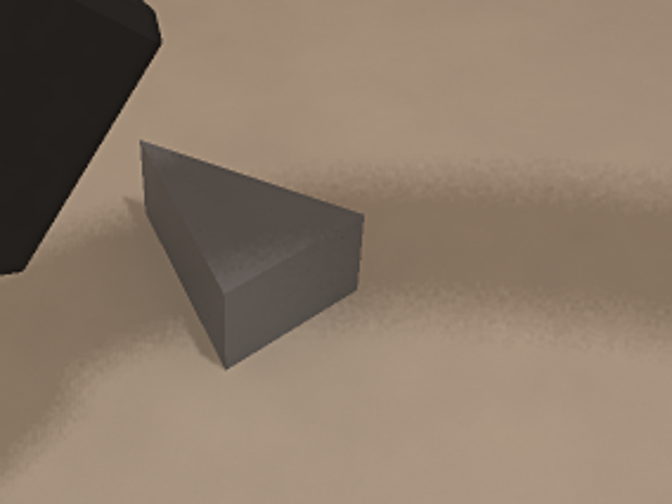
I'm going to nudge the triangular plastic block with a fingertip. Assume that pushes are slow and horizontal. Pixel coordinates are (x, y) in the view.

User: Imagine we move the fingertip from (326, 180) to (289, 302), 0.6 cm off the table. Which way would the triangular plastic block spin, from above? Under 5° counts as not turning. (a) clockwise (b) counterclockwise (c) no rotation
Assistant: a

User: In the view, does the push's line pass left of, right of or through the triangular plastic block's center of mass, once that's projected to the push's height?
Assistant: Right of it

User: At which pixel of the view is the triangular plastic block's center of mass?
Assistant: (240, 250)
